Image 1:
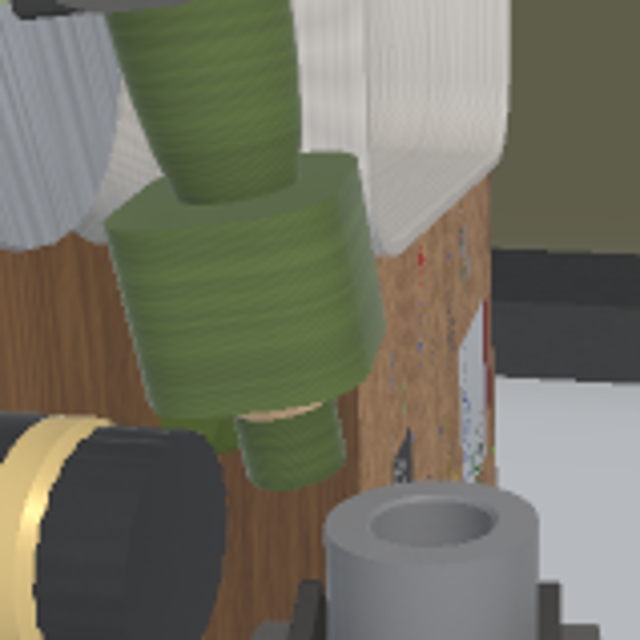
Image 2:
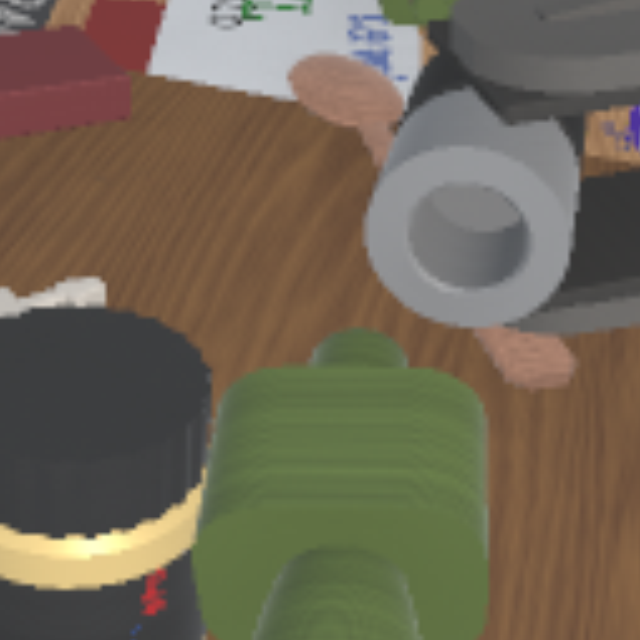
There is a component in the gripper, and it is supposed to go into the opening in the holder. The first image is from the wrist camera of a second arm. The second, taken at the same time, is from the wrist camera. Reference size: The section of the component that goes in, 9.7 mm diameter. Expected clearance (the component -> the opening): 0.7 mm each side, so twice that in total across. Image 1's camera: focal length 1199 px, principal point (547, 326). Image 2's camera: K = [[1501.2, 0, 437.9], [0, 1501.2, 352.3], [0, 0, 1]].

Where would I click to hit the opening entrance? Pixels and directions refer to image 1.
(432, 519)
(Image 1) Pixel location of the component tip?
(297, 467)
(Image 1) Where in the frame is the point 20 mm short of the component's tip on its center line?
(256, 275)
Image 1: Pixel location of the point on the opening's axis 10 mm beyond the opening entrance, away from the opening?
(431, 413)
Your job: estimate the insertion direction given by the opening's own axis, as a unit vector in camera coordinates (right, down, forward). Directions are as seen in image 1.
[-0.01, 0.97, 0.24]
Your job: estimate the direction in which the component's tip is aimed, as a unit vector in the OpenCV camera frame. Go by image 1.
[0.11, 0.93, 0.36]
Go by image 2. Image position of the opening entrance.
(467, 240)
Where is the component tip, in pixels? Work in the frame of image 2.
(359, 364)
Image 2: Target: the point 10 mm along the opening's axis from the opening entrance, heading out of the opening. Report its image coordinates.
(453, 297)
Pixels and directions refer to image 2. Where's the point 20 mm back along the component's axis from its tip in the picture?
(347, 514)
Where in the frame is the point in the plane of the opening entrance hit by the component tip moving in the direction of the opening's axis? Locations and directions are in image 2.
(361, 358)
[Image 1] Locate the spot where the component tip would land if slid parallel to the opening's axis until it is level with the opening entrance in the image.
(297, 476)
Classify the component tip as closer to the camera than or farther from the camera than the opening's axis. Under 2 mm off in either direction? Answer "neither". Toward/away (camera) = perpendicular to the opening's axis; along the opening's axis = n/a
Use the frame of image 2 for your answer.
farther
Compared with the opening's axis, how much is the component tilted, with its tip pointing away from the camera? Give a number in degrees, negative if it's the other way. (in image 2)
-5
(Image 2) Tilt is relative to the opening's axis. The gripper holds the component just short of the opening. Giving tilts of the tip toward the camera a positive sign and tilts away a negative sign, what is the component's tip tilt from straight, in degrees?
+5°
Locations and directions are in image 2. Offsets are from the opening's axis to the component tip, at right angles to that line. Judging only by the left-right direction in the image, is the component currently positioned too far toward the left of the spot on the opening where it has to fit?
Yes
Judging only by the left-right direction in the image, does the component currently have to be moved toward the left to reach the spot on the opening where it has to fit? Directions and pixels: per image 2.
No
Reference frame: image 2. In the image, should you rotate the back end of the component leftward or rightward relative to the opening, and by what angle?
Leftward, 9°
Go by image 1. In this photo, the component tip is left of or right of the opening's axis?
left
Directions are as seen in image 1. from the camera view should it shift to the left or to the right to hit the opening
to the right
